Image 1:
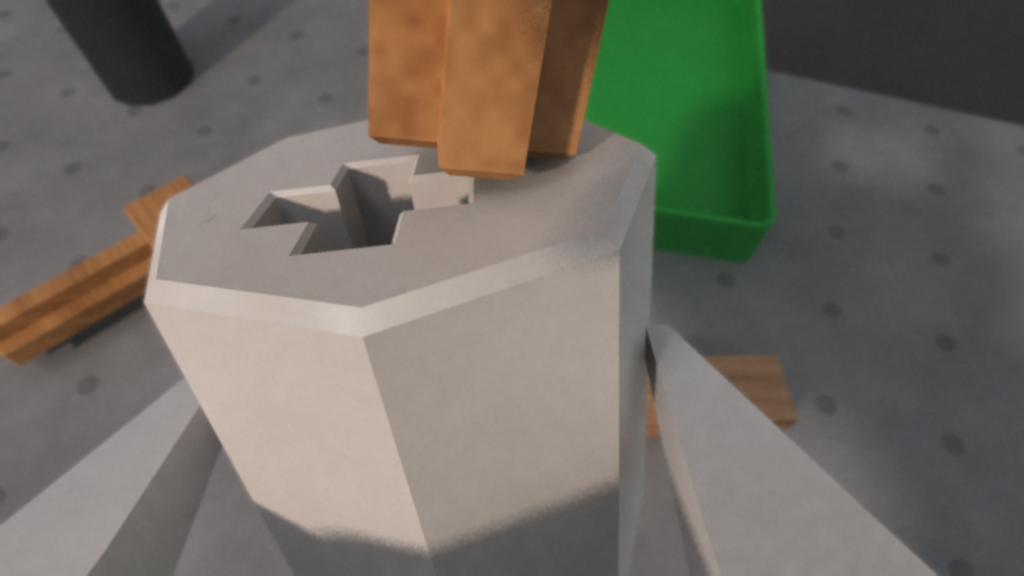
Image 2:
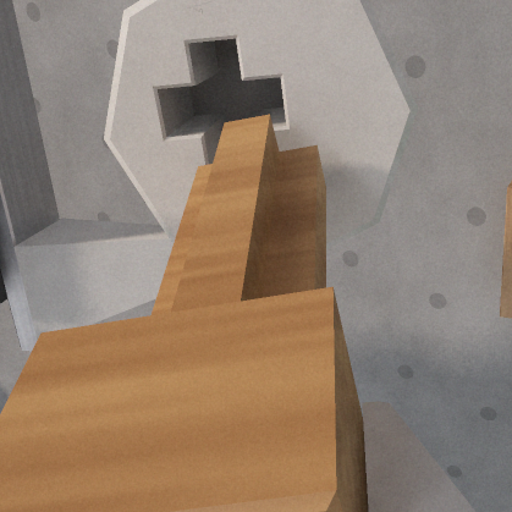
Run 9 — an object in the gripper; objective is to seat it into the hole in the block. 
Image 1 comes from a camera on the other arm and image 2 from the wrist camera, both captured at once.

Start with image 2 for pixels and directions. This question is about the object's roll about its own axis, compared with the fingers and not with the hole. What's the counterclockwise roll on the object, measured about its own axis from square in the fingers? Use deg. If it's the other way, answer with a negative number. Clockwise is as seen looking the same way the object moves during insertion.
+6

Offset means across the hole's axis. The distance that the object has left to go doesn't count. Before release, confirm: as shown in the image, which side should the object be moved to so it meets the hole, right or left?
Left

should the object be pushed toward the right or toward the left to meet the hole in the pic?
toward the left

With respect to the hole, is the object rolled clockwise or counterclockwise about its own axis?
counterclockwise

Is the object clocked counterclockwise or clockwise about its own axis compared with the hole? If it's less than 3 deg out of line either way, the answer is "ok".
counterclockwise

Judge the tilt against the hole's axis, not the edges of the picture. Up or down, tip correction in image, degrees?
Down 14°

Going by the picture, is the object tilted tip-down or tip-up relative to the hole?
tip-up

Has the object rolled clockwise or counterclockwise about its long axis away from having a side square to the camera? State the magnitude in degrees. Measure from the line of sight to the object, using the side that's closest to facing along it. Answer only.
22 deg counterclockwise

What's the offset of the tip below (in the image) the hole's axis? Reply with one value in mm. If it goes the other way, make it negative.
+11.8

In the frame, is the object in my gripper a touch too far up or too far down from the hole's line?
down
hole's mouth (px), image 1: [364, 197]
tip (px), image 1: [471, 142]
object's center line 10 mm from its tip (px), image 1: [481, 53]
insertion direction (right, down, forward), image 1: [0.10, 0.84, 0.54]
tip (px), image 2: [263, 173]
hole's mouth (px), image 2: [222, 108]
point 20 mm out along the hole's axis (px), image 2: [205, 123]
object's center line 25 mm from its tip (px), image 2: [253, 241]
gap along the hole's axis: 2.8 mm
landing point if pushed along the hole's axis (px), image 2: [264, 170]
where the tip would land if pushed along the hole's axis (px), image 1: [475, 164]

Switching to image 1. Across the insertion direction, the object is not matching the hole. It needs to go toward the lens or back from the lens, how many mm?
Toward the lens, 4.3 mm.

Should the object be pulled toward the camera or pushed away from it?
pulled

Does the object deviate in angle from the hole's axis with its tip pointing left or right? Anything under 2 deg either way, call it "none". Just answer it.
left

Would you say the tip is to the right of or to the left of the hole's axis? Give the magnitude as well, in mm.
13.2 mm right
